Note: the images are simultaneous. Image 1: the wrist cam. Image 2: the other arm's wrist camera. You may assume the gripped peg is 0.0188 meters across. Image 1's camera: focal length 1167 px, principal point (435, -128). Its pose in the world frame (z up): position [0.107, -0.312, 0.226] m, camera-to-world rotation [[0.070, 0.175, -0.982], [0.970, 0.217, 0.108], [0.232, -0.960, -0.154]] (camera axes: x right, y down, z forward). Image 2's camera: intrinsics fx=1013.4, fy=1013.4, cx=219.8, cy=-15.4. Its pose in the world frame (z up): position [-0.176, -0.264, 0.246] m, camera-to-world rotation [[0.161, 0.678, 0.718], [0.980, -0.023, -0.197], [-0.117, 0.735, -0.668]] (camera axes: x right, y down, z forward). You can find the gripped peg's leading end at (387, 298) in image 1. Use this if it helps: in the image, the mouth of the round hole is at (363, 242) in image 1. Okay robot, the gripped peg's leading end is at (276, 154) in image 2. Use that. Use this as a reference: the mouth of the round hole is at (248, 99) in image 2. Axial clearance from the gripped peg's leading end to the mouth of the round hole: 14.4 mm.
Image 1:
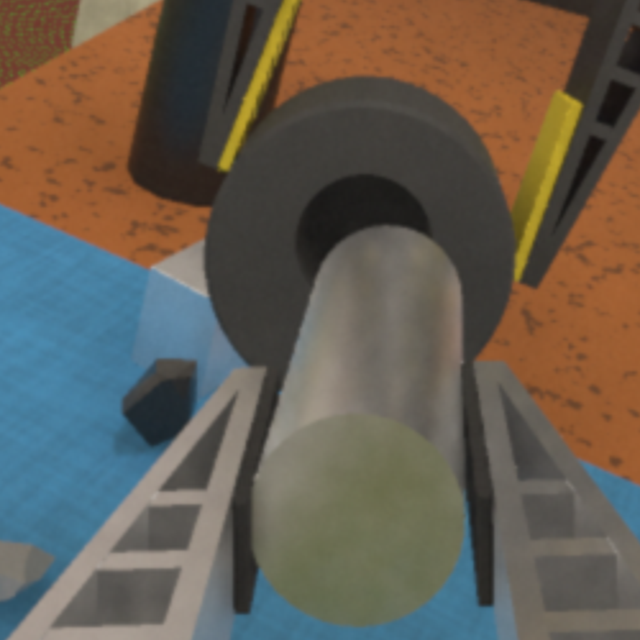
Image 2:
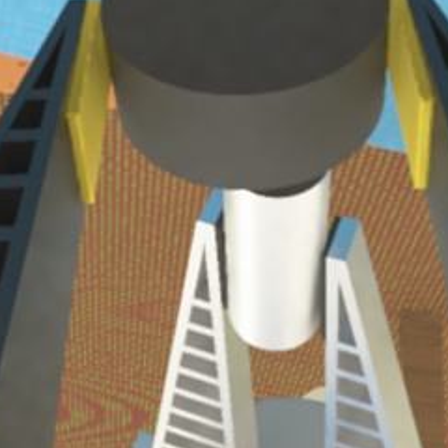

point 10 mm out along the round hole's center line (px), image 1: (361, 267)
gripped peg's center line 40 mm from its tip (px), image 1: (363, 470)
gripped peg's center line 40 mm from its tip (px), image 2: (275, 285)
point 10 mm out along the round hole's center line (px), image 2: (251, 142)
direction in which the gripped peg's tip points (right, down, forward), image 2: [-0.03, -0.76, -0.65]
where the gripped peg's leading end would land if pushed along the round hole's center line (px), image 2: (273, 93)
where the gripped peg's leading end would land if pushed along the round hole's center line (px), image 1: (388, 260)

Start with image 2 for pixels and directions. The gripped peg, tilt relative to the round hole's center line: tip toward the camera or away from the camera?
toward

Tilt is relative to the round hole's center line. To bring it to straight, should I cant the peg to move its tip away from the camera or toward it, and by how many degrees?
Tip away from the camera, 2.7°

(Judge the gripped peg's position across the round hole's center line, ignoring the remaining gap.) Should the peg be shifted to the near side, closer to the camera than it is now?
Yes

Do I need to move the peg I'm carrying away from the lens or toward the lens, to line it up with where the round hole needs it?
I need to move it toward the lens.

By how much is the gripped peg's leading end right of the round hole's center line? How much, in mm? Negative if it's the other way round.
4.1

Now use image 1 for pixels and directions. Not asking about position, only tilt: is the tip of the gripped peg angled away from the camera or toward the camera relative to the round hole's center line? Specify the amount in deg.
toward, 2.0°
